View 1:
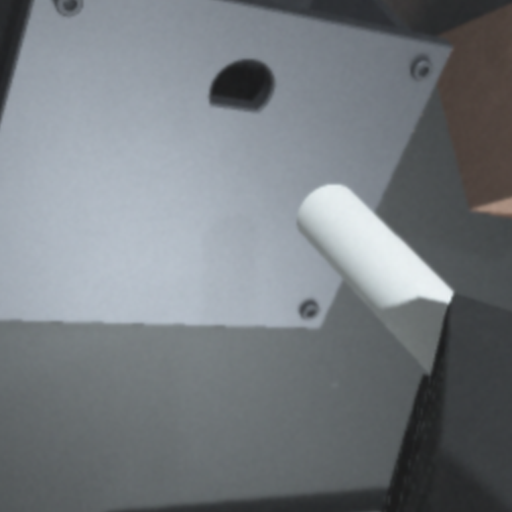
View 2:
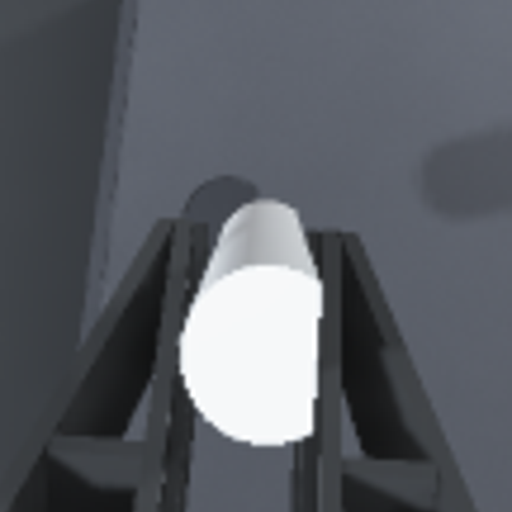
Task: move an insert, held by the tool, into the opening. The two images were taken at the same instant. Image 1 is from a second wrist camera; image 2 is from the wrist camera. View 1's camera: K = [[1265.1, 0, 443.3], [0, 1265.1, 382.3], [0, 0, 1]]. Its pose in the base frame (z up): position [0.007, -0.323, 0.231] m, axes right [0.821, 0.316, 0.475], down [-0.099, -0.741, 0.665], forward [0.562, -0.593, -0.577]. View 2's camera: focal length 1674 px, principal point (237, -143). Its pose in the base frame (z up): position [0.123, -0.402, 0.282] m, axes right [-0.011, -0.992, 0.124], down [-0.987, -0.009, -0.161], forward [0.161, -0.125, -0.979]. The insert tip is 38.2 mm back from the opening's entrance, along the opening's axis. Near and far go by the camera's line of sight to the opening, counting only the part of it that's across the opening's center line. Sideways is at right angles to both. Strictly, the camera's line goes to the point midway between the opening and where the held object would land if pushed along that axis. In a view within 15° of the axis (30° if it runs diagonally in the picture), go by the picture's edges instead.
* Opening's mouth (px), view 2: (227, 223)
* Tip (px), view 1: (327, 214)
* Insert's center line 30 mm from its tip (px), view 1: (419, 310)
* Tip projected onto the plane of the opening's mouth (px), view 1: (237, 89)
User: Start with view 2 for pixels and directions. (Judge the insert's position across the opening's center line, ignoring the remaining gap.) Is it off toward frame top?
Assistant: No
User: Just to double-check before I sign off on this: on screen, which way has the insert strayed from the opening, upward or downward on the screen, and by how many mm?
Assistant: Downward, 1.0 mm
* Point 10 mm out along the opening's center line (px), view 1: (264, 120)
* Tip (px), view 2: (266, 248)
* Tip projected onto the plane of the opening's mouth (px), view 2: (227, 230)
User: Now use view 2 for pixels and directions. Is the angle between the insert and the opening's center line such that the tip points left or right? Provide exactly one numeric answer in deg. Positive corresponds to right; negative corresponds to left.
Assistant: 8
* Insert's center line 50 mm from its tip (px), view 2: (266, 291)
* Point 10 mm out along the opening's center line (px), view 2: (236, 226)
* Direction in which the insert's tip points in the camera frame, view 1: [-0.51, -0.55, 0.66]
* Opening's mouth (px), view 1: (242, 90)
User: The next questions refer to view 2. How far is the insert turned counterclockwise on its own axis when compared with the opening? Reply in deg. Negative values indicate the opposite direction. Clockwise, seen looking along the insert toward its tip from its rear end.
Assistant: 2
